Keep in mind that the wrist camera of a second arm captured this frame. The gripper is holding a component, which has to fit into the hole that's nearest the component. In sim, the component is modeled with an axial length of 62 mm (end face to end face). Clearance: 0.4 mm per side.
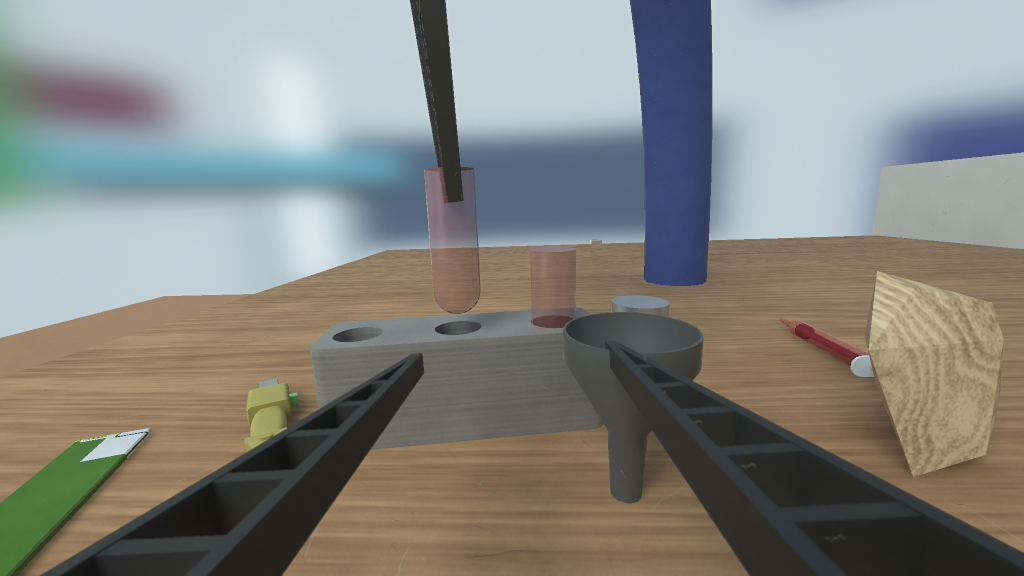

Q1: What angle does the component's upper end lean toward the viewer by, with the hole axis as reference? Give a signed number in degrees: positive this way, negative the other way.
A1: 0

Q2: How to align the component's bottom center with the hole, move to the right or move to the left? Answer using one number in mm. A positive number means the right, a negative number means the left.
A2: -0.5

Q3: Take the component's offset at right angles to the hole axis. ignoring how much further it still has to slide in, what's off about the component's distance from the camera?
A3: it's too close

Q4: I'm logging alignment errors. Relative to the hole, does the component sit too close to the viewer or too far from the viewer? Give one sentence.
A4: It sits too close to the viewer.

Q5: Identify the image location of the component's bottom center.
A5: (458, 312)

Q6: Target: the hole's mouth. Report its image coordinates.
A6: (458, 327)

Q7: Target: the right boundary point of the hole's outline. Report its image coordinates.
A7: (481, 325)

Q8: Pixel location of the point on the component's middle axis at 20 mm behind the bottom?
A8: (455, 269)

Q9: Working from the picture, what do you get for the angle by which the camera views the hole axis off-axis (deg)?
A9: 73

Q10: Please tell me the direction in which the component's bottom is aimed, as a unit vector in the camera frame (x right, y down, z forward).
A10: [0.03, 0.98, 0.20]

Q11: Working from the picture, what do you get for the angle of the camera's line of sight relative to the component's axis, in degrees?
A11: 75

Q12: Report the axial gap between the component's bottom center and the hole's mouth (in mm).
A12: 8.2

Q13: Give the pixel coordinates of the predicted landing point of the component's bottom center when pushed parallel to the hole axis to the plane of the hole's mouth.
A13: (459, 330)

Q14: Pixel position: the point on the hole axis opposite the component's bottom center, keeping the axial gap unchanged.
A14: (457, 310)
